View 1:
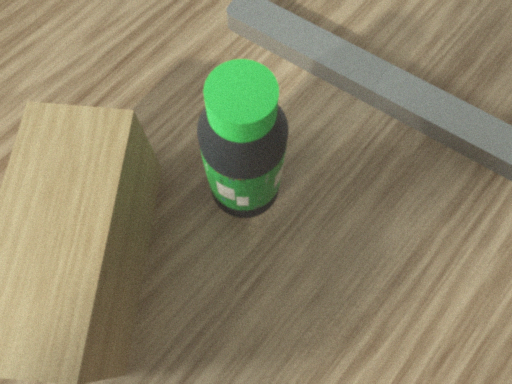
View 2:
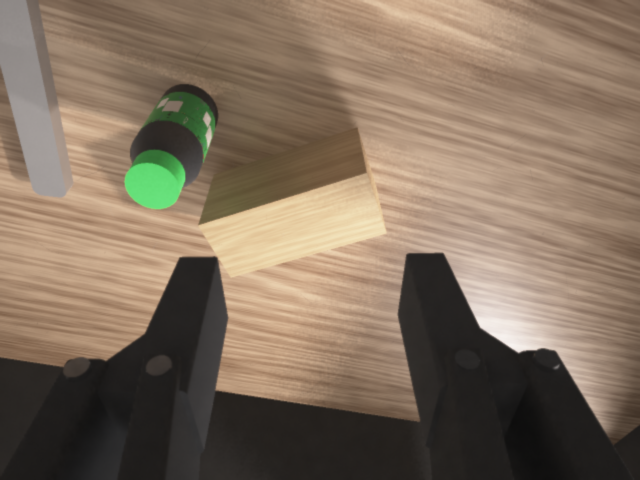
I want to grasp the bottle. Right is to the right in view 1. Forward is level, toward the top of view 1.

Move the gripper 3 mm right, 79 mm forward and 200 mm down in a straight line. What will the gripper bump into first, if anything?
The bottle
